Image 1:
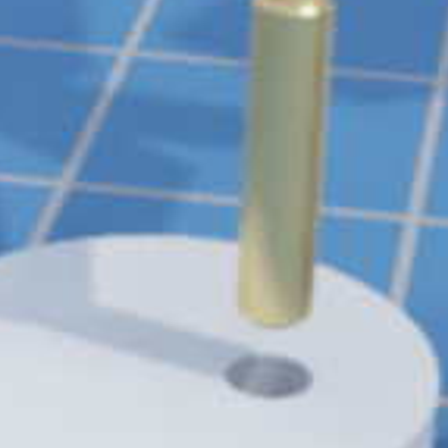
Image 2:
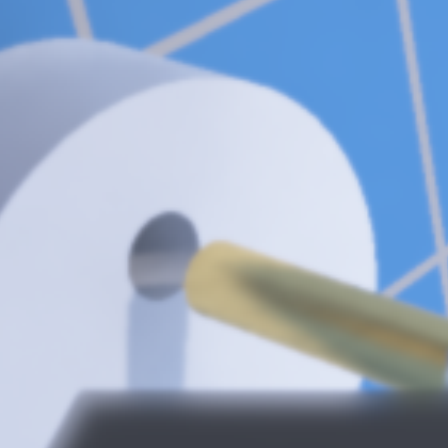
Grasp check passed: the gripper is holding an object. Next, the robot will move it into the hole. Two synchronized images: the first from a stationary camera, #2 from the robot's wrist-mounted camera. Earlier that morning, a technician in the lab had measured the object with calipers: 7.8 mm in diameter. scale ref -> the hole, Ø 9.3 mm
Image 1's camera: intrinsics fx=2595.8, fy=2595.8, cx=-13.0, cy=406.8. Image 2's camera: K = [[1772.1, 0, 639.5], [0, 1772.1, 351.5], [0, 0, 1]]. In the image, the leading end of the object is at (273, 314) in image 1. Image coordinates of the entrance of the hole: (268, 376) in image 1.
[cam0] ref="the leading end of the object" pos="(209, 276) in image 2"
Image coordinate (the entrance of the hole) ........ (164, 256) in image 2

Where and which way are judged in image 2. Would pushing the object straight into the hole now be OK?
Yes. It's lined up and straight, so slide it straight in.
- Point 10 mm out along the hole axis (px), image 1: (274, 291)
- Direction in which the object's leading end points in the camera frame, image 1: [0.00, 0.86, 0.51]
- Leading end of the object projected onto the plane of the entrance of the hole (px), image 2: (160, 258)
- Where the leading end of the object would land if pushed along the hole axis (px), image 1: (269, 374)
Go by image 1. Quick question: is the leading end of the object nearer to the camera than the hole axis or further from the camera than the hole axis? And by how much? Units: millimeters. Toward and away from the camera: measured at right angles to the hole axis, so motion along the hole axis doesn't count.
Further, 0.5 mm
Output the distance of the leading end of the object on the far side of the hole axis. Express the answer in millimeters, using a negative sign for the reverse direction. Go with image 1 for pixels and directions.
0.5
